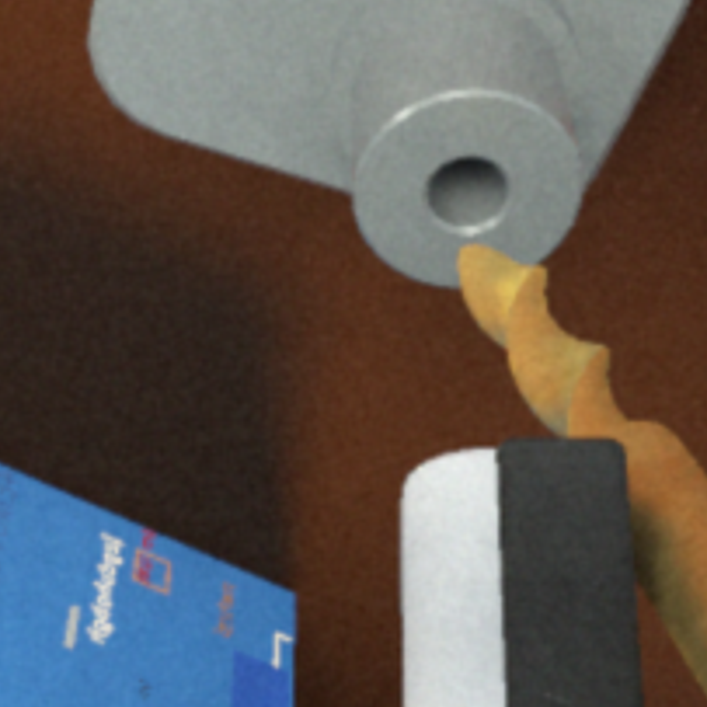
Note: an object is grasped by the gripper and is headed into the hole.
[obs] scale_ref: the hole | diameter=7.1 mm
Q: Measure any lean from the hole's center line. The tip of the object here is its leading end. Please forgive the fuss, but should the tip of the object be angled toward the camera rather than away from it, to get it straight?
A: Yes
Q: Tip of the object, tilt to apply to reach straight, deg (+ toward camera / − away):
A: 13°
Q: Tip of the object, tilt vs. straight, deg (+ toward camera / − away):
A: -13°
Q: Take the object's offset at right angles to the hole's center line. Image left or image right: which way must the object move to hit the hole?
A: Image left
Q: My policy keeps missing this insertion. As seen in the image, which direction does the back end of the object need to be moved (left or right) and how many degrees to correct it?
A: Left, 10 degrees
